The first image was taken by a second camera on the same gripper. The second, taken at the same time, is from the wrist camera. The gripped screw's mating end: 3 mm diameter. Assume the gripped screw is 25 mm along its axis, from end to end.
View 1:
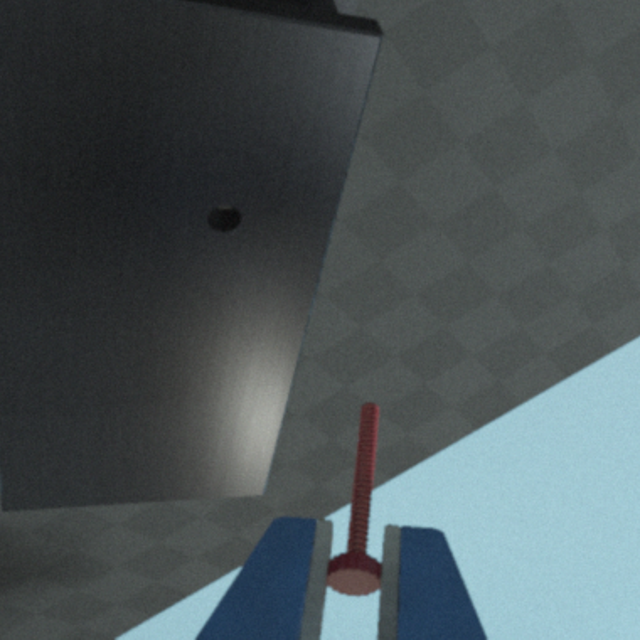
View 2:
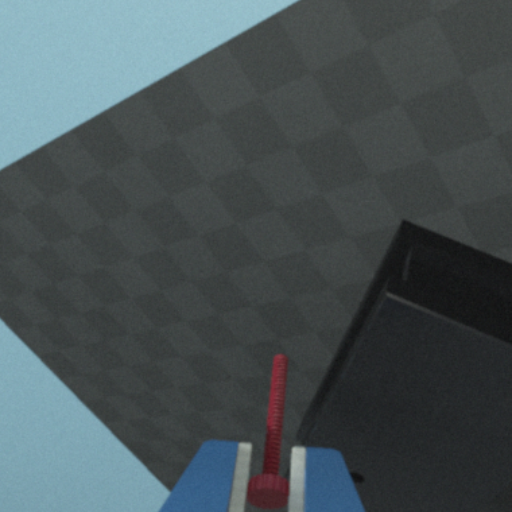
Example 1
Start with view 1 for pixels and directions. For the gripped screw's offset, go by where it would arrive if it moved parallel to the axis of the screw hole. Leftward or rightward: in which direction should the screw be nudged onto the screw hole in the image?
Leftward
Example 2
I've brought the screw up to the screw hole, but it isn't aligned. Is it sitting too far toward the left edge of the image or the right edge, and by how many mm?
The right edge, 17 mm
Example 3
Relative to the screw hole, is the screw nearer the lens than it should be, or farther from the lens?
Farther
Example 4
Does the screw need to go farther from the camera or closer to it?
Closer to the camera, by 40 mm.
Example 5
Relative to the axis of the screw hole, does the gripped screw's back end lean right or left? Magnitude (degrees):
15 degrees left
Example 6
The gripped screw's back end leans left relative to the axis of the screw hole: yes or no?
Yes
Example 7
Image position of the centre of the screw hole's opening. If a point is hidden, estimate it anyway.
[224, 219]
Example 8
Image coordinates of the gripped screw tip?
[370, 407]
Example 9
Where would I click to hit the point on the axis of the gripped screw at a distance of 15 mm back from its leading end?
[361, 501]
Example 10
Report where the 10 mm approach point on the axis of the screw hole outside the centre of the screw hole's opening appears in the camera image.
[223, 274]
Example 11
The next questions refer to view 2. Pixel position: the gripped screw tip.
[281, 358]
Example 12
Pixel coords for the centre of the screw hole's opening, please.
[356, 477]
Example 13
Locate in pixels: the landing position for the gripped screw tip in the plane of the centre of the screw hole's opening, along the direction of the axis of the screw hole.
[284, 349]
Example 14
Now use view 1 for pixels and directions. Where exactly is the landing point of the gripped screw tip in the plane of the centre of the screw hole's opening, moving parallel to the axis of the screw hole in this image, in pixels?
[368, 395]
